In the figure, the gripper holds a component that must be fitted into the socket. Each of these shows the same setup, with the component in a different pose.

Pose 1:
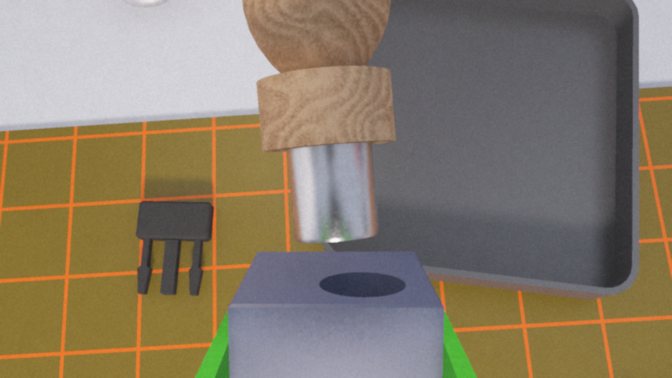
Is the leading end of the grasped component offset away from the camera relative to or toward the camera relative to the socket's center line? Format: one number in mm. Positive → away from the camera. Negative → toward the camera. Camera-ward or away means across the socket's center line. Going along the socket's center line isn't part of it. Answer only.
+1.8
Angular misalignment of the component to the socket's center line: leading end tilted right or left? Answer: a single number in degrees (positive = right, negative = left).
+5
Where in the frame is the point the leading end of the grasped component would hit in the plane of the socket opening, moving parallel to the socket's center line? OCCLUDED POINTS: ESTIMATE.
(337, 281)
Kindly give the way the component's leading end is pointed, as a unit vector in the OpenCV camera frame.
[0.09, 1.00, 0.03]

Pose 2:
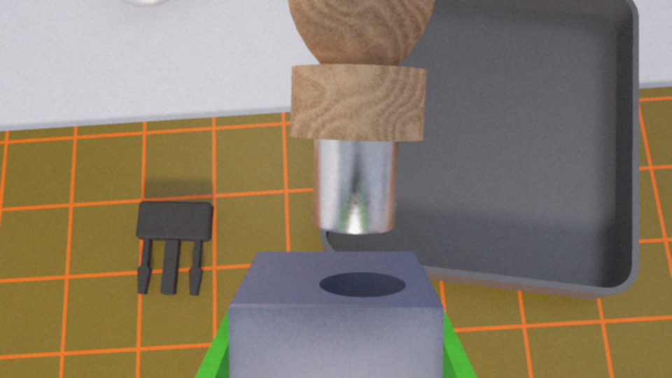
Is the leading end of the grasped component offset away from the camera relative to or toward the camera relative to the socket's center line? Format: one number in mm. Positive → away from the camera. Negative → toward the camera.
+5.3
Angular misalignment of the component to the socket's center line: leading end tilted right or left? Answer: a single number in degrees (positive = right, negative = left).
-2
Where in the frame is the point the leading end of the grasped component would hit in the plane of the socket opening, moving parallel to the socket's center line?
(353, 276)
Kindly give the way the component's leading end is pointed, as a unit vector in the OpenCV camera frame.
[-0.03, 0.99, 0.13]

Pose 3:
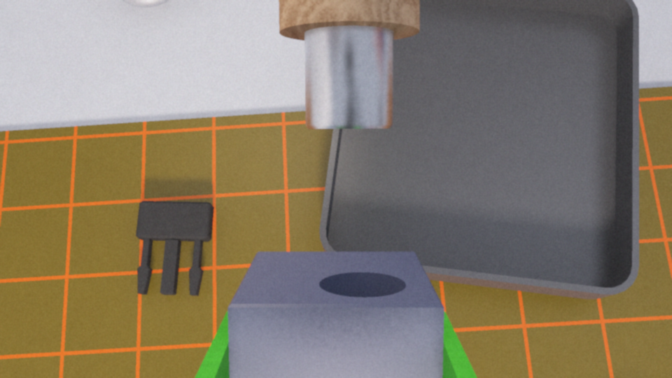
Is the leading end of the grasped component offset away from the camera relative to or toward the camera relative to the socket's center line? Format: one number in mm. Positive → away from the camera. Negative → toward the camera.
+0.6
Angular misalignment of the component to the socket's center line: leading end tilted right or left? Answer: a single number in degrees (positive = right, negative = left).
0
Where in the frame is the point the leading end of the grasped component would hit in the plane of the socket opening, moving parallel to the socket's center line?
(349, 282)
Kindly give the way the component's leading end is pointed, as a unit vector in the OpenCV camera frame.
[0.01, 1.00, 0.10]
